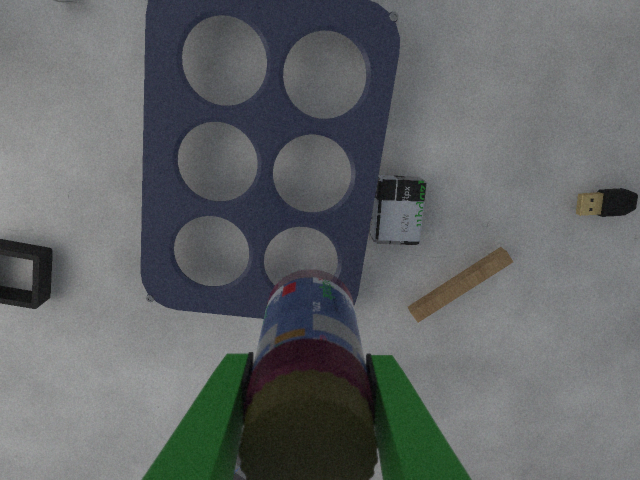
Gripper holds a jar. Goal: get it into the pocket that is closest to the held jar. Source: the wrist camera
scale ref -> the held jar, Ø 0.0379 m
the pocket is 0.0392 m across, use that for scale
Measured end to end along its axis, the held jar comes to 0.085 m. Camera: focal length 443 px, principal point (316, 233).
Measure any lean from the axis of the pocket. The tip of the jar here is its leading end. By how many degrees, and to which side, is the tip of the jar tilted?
2° to the right

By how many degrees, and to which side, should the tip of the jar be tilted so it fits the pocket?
2° to the left

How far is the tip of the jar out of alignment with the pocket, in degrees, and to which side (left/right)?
2 degrees, right

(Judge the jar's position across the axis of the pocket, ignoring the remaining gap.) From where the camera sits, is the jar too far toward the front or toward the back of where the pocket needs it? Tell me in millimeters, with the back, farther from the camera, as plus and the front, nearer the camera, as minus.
+5.5 mm

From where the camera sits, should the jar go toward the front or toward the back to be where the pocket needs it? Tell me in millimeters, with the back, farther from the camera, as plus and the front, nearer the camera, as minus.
-5.5 mm

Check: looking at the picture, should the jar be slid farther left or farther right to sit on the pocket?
Farther left

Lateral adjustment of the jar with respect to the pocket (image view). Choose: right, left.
Left
